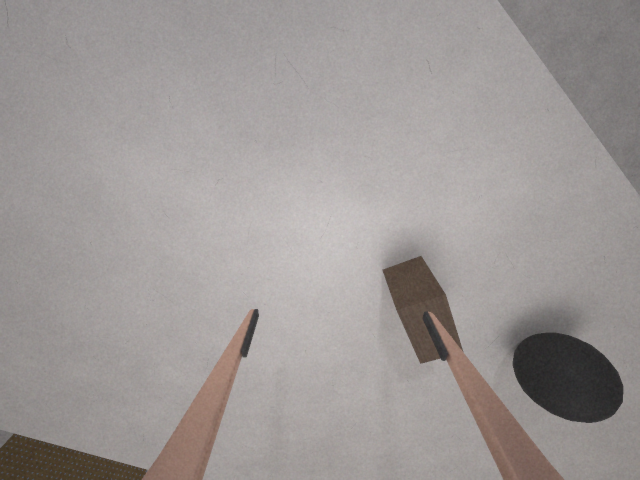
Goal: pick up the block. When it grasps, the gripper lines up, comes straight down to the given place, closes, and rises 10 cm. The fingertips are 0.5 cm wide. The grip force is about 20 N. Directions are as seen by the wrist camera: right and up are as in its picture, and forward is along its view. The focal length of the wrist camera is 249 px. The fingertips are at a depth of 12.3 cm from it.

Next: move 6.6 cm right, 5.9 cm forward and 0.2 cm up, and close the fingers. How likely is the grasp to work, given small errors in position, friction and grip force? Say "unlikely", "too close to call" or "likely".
too close to call

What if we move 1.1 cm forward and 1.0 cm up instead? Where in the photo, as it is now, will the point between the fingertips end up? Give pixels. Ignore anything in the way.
(339, 288)
